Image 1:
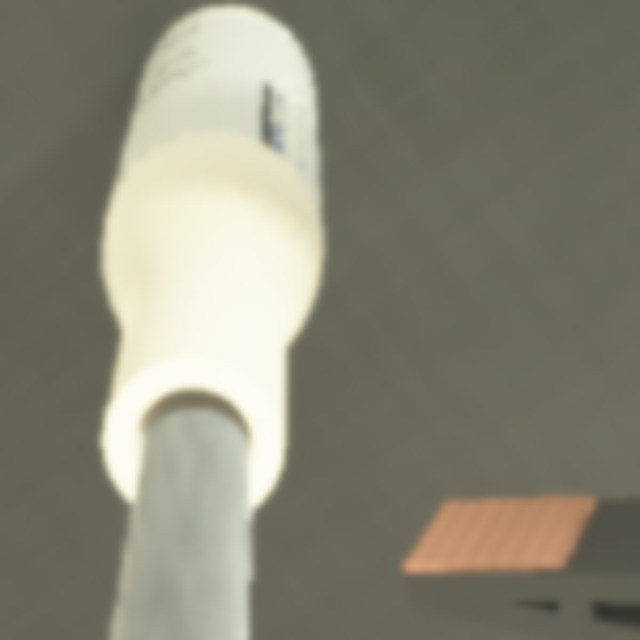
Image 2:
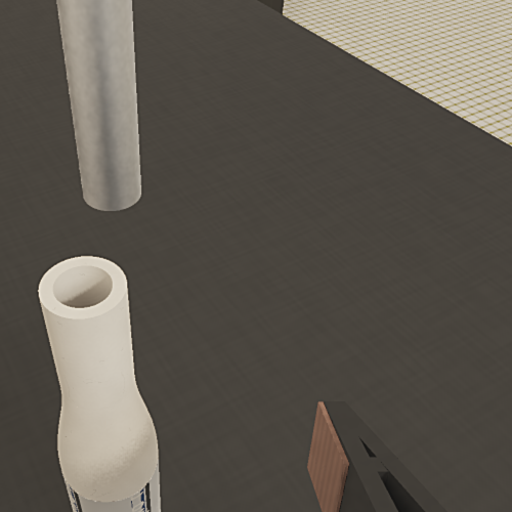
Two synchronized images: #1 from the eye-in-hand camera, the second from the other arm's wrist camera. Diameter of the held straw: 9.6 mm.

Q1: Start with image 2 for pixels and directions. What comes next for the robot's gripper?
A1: Move the held straw 7.3 mm to the left and 3.8 mm further from the camera. Then guide it straight in.
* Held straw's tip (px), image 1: x=196, y=462
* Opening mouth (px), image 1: x=193, y=444
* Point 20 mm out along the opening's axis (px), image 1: x=185, y=528
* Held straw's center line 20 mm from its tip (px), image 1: x=186, y=562
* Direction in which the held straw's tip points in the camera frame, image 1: [0.00, -0.55, 0.84]
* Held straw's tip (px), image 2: x=112, y=192
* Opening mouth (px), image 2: x=82, y=286
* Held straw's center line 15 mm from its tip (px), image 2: x=104, y=110
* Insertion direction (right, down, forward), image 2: [0.01, 0.69, 0.72]
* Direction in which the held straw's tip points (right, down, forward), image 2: [0.01, 0.69, 0.72]
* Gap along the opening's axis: 24.4 mm
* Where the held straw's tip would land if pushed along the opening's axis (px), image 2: x=121, y=295
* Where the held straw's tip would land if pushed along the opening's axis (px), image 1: x=205, y=363
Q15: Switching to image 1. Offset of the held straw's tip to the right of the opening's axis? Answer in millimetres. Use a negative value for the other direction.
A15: 0.4
